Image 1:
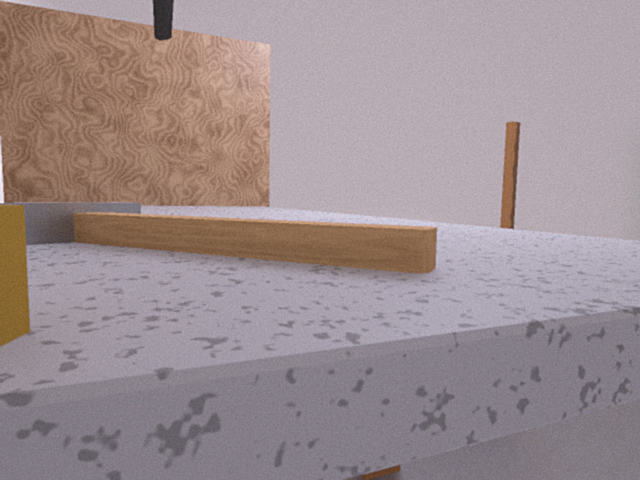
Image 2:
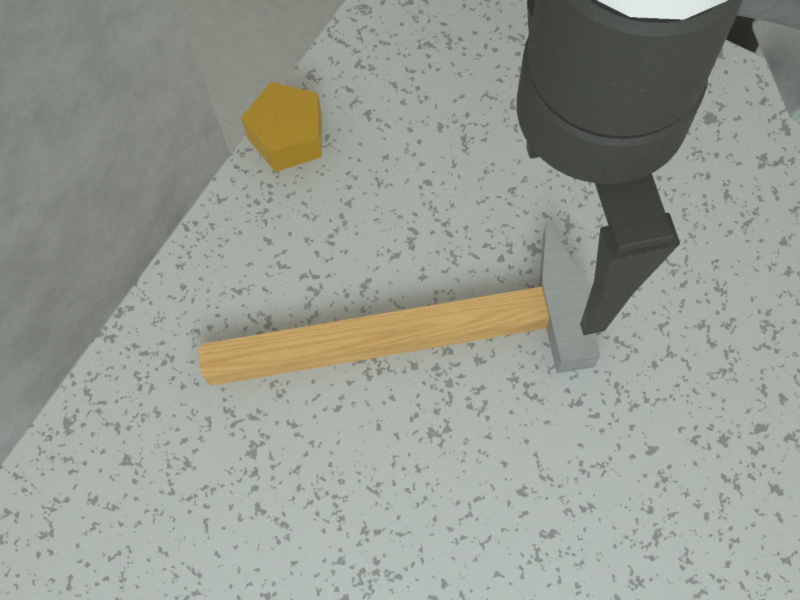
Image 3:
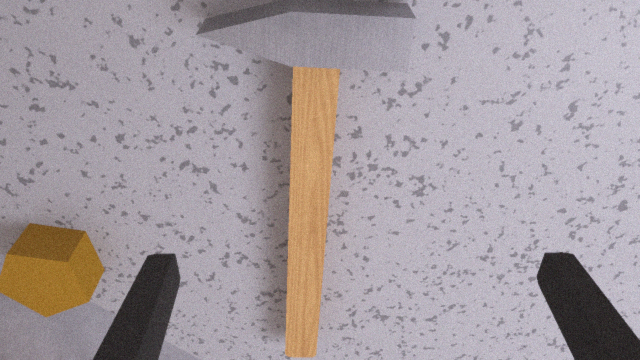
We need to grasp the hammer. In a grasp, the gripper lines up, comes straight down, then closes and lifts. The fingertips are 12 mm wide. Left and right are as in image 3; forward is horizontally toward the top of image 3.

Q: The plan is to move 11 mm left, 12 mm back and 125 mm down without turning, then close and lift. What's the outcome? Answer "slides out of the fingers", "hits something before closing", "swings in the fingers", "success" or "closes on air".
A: closes on air

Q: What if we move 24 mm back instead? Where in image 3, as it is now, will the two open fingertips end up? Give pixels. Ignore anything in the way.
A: (191, 325) and (520, 324)

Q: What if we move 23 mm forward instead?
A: (162, 196) and (563, 196)
